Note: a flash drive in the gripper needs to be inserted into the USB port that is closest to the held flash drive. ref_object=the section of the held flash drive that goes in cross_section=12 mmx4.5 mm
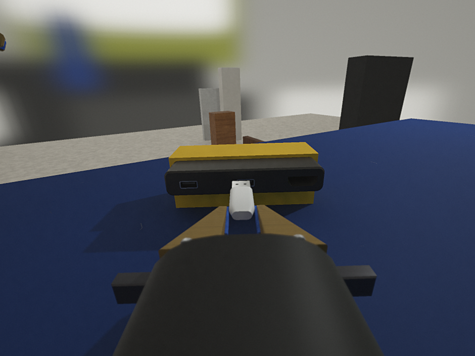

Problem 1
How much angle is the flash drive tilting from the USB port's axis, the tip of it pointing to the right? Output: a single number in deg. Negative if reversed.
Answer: 0

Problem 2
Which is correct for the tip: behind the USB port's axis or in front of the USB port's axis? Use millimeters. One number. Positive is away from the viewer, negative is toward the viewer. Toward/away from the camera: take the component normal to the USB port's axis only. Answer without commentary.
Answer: -5.9

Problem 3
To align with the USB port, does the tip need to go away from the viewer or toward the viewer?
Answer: away

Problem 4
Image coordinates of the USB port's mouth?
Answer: (245, 183)

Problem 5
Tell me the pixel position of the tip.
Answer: (241, 183)

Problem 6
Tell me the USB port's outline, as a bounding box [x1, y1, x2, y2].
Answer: [237, 179, 253, 186]

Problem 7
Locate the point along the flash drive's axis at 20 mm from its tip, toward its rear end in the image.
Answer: (241, 196)

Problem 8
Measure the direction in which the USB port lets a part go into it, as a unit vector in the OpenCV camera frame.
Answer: [-0.01, -0.39, 0.92]

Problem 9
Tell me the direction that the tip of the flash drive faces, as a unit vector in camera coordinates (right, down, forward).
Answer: [-0.01, -0.39, 0.92]

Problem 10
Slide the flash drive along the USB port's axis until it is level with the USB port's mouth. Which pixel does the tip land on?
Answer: (240, 175)
